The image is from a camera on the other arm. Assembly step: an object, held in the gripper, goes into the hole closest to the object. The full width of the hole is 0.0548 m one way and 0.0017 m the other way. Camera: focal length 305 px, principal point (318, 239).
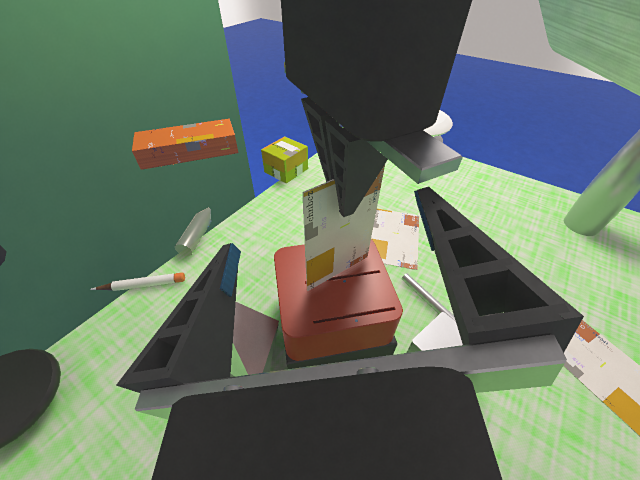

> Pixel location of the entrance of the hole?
(343, 276)
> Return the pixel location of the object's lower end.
(338, 273)
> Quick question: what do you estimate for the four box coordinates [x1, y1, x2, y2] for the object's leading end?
[308, 257, 366, 290]
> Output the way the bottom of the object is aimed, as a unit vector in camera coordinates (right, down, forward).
[0.00, 0.68, 0.73]
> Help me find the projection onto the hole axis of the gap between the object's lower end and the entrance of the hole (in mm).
1
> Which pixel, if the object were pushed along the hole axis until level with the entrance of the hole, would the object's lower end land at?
(338, 274)
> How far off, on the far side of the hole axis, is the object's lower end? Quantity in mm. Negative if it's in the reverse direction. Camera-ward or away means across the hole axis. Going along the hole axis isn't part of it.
2
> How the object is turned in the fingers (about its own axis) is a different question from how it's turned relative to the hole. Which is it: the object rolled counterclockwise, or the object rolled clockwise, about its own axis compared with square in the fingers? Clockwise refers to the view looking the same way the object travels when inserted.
Counterclockwise
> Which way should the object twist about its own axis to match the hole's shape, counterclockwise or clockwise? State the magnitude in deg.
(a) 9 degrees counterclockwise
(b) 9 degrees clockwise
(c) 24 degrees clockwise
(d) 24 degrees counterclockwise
c
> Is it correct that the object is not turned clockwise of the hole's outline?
Yes
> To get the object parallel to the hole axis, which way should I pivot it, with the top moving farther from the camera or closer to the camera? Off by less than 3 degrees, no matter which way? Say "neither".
neither
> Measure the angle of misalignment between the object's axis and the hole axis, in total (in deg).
1
